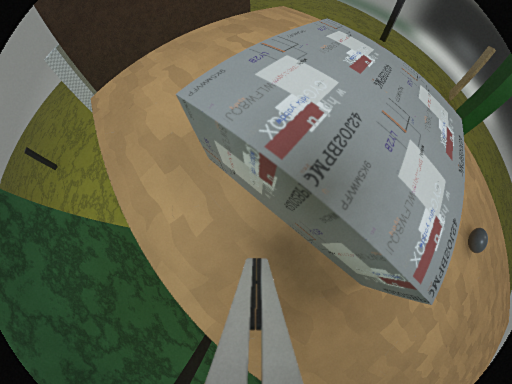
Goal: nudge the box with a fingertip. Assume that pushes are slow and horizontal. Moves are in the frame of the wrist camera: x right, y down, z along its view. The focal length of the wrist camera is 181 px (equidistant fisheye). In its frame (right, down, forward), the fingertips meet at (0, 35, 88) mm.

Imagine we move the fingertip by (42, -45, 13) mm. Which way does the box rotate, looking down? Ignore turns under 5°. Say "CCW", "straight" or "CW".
straight

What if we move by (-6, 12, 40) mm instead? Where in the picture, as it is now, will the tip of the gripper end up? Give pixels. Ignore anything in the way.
(247, 256)
